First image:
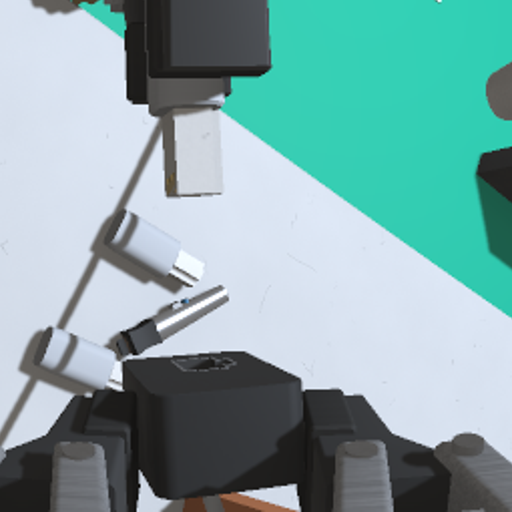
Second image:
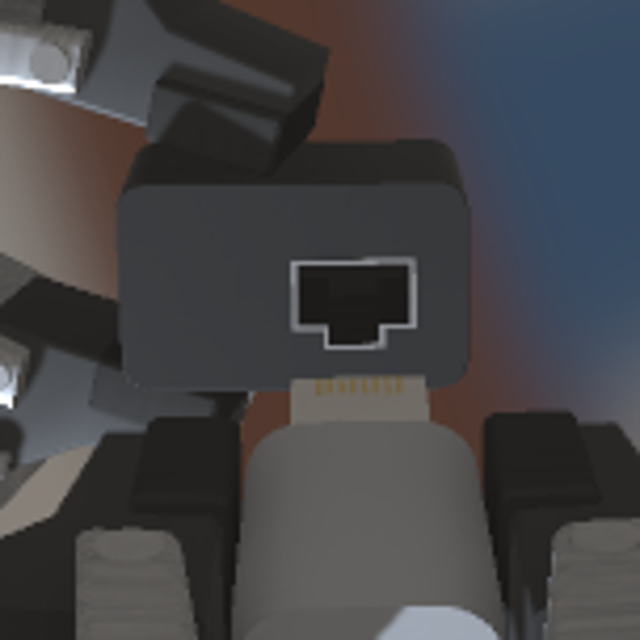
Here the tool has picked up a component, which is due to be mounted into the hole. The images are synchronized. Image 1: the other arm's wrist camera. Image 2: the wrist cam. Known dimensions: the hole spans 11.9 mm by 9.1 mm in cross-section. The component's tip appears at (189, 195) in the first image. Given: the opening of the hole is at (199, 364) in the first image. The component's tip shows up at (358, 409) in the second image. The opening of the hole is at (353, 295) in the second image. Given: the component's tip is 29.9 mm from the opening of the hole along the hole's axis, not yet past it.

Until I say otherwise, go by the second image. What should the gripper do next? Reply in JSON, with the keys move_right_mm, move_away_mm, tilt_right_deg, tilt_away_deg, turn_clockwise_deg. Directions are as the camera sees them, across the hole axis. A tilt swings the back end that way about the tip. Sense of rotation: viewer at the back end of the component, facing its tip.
{"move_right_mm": 0.0, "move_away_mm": 0.0, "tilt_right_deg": 0, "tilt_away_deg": 0, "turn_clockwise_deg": 0}
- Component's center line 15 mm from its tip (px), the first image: (185, 111)
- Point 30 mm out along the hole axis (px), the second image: (358, 410)
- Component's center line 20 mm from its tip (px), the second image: (362, 510)
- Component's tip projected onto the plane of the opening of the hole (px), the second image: (353, 295)
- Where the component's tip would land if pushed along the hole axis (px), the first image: (199, 364)
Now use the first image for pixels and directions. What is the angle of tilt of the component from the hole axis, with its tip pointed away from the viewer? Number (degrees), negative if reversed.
0
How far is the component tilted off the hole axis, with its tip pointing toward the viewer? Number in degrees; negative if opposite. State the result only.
0
